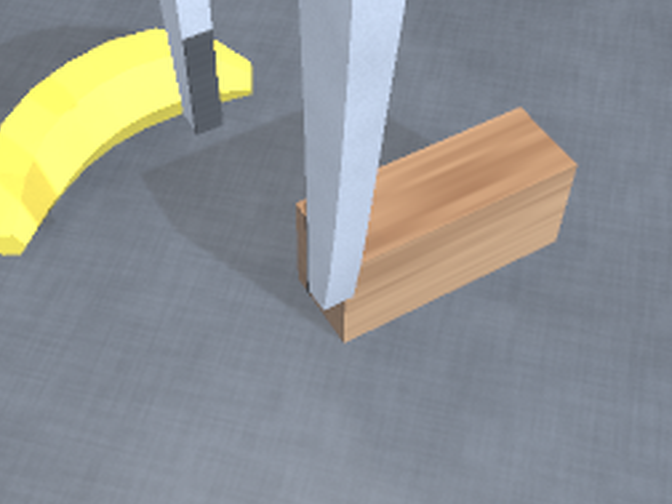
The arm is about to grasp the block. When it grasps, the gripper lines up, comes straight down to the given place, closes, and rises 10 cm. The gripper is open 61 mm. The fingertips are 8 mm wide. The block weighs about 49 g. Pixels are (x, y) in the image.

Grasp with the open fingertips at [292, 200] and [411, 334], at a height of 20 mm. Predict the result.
It's held firmly, and lifts cleanly.
